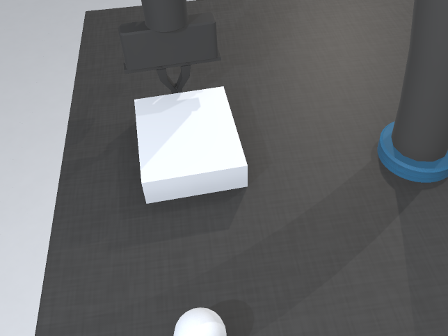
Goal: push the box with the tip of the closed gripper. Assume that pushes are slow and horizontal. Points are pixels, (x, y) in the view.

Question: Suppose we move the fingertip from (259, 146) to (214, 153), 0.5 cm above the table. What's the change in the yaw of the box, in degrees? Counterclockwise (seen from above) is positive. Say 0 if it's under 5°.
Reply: -7
